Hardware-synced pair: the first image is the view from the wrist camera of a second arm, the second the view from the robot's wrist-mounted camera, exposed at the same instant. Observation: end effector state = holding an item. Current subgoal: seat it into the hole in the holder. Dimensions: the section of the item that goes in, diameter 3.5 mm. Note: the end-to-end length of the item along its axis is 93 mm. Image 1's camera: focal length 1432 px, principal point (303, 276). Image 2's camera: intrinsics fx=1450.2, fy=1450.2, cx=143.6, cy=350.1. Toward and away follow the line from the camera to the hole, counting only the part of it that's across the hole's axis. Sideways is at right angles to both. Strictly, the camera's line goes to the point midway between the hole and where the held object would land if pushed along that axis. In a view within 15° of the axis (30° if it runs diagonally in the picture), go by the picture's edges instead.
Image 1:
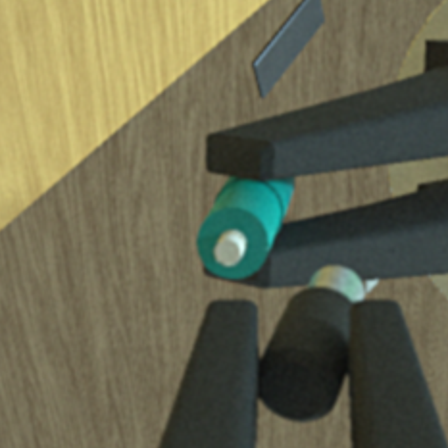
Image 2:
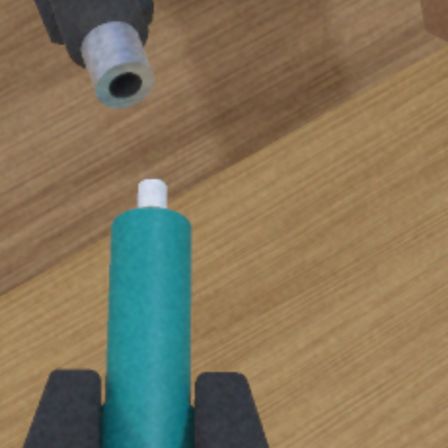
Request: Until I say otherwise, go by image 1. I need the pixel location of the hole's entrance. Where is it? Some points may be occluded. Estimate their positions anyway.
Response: (337, 290)

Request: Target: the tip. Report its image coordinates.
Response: (228, 252)

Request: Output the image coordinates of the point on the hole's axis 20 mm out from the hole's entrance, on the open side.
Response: (366, 221)

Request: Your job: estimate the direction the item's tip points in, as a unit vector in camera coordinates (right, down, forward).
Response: [-0.05, 0.22, -0.97]

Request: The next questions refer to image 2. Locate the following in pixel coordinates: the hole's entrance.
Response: (125, 85)

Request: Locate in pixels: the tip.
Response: (152, 186)

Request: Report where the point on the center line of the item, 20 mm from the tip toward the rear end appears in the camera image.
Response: (149, 331)

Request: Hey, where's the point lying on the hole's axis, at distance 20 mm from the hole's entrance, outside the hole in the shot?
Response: (172, 211)

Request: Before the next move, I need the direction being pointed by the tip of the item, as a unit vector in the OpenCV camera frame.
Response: [0.02, -0.90, 0.44]

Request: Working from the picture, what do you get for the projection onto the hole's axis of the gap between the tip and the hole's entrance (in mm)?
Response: 2.6

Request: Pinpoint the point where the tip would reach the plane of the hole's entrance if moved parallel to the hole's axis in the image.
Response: (146, 170)

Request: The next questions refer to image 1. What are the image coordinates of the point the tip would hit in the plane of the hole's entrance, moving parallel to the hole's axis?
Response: (222, 261)

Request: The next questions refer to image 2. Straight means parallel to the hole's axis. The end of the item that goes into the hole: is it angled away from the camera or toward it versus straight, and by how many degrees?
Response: Toward the camera, 6°

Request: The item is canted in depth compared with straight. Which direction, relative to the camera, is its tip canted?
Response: Toward the camera

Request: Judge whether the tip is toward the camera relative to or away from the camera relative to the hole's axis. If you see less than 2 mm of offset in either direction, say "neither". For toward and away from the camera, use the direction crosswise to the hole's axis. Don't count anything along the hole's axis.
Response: Away

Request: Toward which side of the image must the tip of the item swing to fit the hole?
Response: Left

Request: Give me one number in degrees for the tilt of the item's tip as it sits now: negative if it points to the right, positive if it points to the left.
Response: -18°
